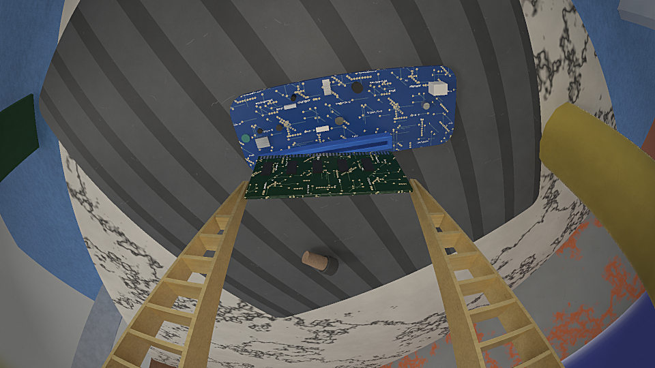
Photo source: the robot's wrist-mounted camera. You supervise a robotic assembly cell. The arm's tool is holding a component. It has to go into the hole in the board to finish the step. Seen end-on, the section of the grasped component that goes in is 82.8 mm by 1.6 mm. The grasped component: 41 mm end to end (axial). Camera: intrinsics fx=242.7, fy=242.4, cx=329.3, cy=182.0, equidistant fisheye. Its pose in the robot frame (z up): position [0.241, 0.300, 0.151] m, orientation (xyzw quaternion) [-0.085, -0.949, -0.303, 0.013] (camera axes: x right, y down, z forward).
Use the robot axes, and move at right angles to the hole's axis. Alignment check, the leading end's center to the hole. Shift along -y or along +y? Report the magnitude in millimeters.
4.2 mm +y

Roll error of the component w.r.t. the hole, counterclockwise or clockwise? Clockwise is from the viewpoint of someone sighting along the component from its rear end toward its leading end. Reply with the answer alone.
clockwise

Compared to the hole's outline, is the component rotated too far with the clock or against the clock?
with

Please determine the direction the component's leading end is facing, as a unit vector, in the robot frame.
[-0.01, 0.00, -1.00]

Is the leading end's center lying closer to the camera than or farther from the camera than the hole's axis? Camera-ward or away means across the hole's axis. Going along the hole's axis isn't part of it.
closer

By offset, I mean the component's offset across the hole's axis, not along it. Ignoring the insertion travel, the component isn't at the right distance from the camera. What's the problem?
It's too close to the camera.

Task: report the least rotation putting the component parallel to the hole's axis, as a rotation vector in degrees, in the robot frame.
[0, -1, 0]

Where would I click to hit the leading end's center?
(325, 154)

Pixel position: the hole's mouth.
(325, 153)

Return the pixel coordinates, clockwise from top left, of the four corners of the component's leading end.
(261, 155), (388, 151), (388, 153), (262, 158)

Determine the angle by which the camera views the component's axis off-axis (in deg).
29

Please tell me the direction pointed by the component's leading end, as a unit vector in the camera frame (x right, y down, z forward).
[-0.07, -0.57, 0.82]

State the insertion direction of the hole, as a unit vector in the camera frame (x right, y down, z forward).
[-0.08, -0.57, 0.82]

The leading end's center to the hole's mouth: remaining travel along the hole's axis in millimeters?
8.7 mm

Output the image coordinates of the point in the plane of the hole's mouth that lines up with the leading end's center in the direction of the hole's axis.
(324, 147)

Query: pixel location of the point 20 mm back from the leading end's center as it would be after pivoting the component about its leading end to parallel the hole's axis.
(327, 171)
